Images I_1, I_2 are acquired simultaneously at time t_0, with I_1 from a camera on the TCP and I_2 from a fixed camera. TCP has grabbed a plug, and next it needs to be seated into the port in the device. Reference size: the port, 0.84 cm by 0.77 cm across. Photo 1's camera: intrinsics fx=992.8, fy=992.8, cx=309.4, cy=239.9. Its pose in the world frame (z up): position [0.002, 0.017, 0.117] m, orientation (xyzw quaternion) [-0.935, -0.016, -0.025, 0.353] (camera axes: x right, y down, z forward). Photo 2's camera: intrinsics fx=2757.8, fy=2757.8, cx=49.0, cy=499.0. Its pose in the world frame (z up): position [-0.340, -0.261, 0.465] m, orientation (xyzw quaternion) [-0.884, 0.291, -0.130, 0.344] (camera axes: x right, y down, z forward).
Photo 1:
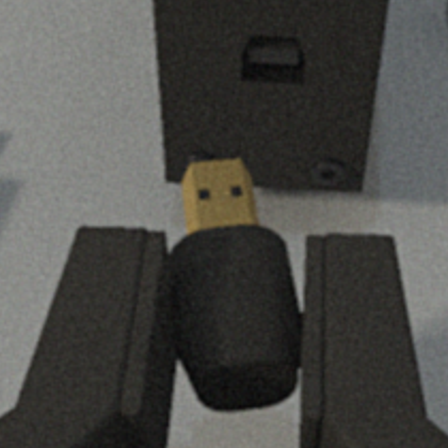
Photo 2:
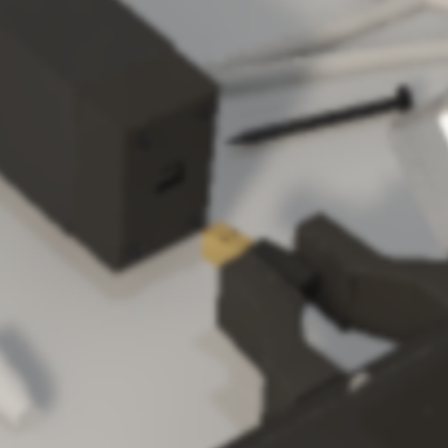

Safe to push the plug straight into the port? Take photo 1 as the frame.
Not yet. Tilt the plug's rear end 10° to the left and 5° further from the camera, pivoting on its tip. Shift the plug 5.7 mm to the right and 1.0 mm nearer to the camera. Then push it straight in.

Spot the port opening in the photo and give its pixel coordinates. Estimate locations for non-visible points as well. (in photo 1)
[273, 60]

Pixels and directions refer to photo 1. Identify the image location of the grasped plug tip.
[216, 184]

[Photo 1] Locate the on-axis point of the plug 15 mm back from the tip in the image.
[230, 277]

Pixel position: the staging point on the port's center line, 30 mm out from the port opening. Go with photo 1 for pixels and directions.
[263, 231]

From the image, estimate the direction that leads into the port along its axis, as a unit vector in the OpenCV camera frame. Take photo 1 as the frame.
[0.01, -0.75, 0.66]

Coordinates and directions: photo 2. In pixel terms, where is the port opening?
[170, 176]

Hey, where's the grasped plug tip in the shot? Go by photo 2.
[211, 238]

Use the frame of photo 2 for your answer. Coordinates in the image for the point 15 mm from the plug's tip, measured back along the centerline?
[260, 264]

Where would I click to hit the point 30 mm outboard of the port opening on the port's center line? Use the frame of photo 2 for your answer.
[250, 244]

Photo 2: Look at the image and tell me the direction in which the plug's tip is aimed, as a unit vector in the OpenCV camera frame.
[-0.73, -0.46, 0.51]

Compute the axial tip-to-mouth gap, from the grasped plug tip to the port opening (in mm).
22.4

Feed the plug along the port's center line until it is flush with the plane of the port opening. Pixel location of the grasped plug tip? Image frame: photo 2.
[152, 187]

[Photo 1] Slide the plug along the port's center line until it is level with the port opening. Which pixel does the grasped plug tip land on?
[229, 62]

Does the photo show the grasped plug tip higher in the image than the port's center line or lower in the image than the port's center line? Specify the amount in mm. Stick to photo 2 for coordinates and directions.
4.9 mm lower
